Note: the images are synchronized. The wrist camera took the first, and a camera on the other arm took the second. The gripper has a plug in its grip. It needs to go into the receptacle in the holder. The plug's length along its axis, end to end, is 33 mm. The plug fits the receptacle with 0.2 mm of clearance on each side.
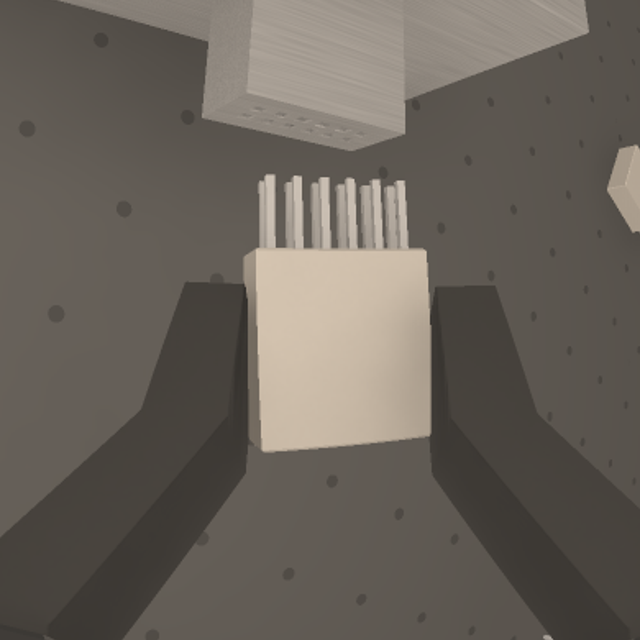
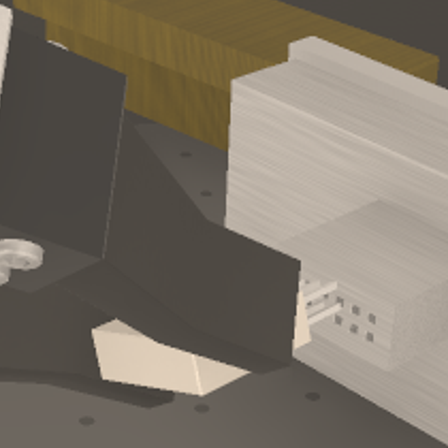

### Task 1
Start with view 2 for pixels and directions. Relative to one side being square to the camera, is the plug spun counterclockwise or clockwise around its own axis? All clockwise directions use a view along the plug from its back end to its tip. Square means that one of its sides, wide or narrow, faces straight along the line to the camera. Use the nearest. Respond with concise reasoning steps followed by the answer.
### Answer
Across its tip, its midline runs from x=292, y=278 to x=297, y=305
Square to the camera, that would run from x=289, y=278 to x=301, y=304
So it's rolled about 22° clockwise
Answer: clockwise

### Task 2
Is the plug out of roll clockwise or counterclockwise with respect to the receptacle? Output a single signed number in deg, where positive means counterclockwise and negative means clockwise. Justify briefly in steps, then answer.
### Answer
Across its tip, its midline runs from x=292, y=278 to x=297, y=305
Matched to the receptacle, that would run from x=296, y=279 to x=294, y=304
So it's rolled about 19° counterclockwise
Answer: 19

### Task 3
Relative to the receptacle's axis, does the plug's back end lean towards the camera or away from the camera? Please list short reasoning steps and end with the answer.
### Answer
Tip at x=295, y=291
30 mm back along its center line: x=160, y=354
If it were straight, that would be at x=155, y=357
The difference has a component of 5.3 px towards the camera
At about 3.87 px/mm, that's 5.3 / 3.87 = 1.4 mm
Its back end leans asin(1.4 / 30) = 3° that way, so its tip points away from the camera
Answer: towards

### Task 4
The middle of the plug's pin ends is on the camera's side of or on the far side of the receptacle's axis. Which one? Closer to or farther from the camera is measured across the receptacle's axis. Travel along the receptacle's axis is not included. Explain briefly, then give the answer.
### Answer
View 2: tip at x=295, y=291, receptacle at x=330, y=307
View 1: tip at x=332, y=181, receptacle at x=306, y=125
Let g be the gap along the axis, d the offset away from view 2's camera, and s the offset downward in view 2
s ≈ -4.8 mm
In view 2 it looks 4.0 mm out along the axis: 0.75 g + 0.66 d + 0.01 s = 4.0
In view 1 it looks 3.6 mm across the axis (right is positive): -0.99 d + 0.13 s = 3.6
Solving: g = 9.2 mm, d = -4.3 mm
Answer: camera's side

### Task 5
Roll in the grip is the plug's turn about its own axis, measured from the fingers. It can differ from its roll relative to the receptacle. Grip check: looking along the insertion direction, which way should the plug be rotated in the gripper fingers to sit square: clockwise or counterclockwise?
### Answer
Counterclockwise

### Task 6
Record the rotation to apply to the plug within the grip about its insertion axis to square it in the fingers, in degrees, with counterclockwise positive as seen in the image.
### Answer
+18°
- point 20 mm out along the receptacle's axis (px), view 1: x=302, y=267
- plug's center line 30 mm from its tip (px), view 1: x=340, y=415
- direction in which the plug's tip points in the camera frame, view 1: [-0.04, -0.97, 0.25]
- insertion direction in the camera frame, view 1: [0.01, -0.97, 0.25]
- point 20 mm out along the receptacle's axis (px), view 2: x=245, y=348
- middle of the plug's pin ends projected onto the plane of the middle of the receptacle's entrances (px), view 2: x=333, y=273
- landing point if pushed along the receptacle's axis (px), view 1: x=333, y=114

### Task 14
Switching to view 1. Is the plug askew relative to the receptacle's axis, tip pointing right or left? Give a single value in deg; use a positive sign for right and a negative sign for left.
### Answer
-3

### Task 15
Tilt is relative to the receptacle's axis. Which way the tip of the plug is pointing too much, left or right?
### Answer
It points too much to the left.

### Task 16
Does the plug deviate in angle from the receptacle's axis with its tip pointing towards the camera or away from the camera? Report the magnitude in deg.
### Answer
0°
